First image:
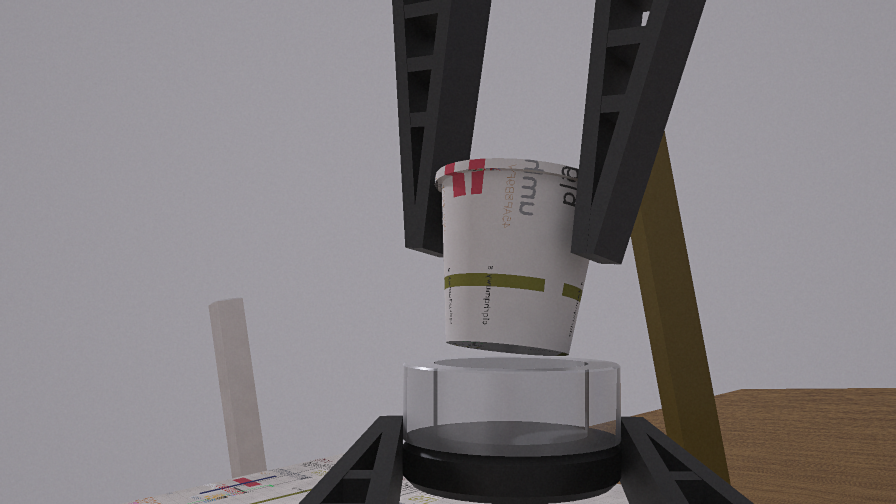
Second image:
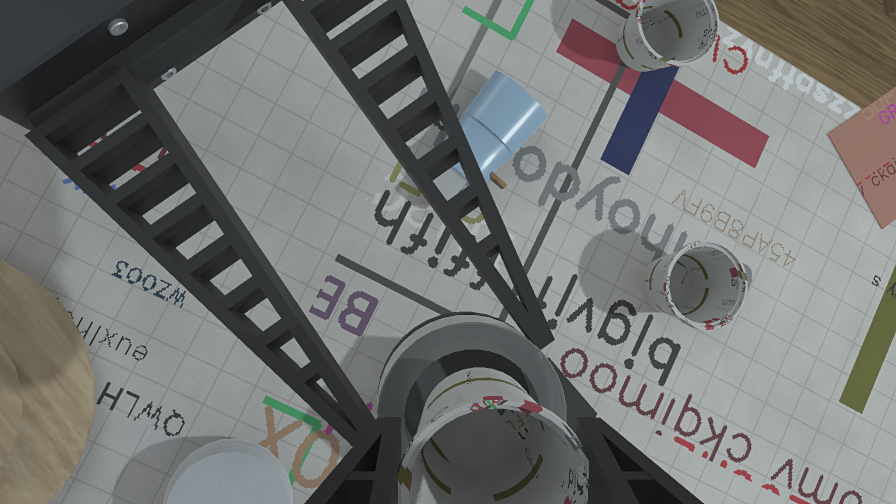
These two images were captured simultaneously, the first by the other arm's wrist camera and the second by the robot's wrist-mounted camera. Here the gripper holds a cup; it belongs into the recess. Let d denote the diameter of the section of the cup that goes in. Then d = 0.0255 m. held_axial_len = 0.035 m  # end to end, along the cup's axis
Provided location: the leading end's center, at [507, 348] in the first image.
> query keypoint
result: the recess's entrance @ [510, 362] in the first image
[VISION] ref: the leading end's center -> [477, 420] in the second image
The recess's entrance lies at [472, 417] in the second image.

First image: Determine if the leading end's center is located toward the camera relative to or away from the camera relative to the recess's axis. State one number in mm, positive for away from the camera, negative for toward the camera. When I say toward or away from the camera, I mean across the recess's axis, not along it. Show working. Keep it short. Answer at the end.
The first image: leading end at [507, 348], recess at [510, 362]
The second image: leading end at [477, 420], recess at [472, 417]
Let g be the gap along the axis, d the offset away from the first image's camera, and s the offset to the right in the first image
s ≈ -0.7 mm
In the first image it looks 2.9 mm out along the axis: 1.0 g + 0.07 d = 2.9
In the second image it looks 1.1 mm out along the axis: 0.25 g + 0.96 d + 0.14 s = 1.1
Solving: g = 2.9 mm, d = 0.5 mm
So: +0.5
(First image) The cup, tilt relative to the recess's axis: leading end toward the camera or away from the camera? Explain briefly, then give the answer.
If it were straight, the cup would be seen about 87° from end-on
It's seen about 94° from end-on
Its tail end leans 94 - 87 = 7° away from the camera, so its leading end points toward the camera
So: toward
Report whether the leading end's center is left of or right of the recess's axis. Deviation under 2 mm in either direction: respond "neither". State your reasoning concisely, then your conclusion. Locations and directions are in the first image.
Leading end at [507, 348], recess at [510, 362]
Gap along the axis ≈ 2.8 mm
Pushed straight in, it lands at [507, 362]
Its miss has a component of 3.6 px left
Scale that way ≈ 4.85 px/mm
Offset = 3.6 / 4.85 = 0.7 mm
So: neither
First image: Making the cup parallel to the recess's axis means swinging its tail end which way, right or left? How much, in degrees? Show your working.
Leading end at [507, 348]
30 mm back along its center line: [520, 208]
If it were straight, that would be at [506, 204]
The difference has a component of 13.5 px right
At about 4.75 px/mm, that's 13.5 / 4.75 = 2.8 mm
Its tail end leans asin(2.8 / 30) = 5° that way, so its leading end points left
So: 5 degrees left
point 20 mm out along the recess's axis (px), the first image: [510, 265]
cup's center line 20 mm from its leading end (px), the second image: [486, 458]
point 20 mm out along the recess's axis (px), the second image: [482, 439]
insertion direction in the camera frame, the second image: [-0.07, -0.04, 1.00]
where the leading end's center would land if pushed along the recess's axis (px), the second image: [476, 417]
